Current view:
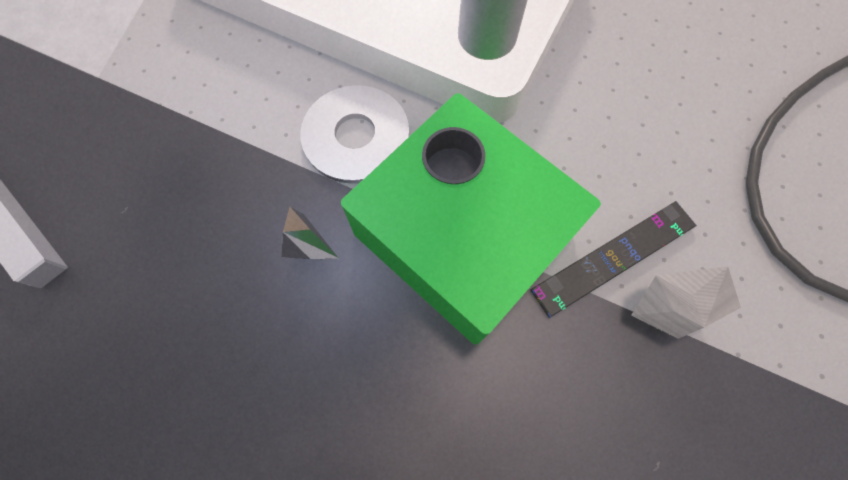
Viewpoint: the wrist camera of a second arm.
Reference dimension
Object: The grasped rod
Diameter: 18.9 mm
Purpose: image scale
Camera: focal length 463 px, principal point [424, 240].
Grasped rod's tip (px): [487, 34]
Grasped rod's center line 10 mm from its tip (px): [491, 11]
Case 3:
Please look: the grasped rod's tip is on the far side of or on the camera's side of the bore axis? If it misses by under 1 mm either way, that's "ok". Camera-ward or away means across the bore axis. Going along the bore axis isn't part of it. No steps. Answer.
Far side
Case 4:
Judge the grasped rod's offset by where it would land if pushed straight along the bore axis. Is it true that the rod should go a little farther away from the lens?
No
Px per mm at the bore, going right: 2.4
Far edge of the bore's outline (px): [457, 130]
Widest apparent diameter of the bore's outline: 56 px
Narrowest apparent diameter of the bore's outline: 50 px
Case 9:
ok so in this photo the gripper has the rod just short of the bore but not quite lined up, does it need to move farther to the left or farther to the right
farther to the left
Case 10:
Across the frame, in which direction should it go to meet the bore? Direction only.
left
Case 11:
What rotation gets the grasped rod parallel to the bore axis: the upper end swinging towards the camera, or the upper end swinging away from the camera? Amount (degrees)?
Away, 3 deg
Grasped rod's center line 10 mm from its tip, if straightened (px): [491, 9]
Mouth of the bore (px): [453, 154]
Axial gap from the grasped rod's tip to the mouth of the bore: 55.8 mm
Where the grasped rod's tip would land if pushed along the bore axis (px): [470, 130]
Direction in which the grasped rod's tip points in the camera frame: [0.01, 0.27, 0.96]
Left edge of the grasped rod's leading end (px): [458, 30]
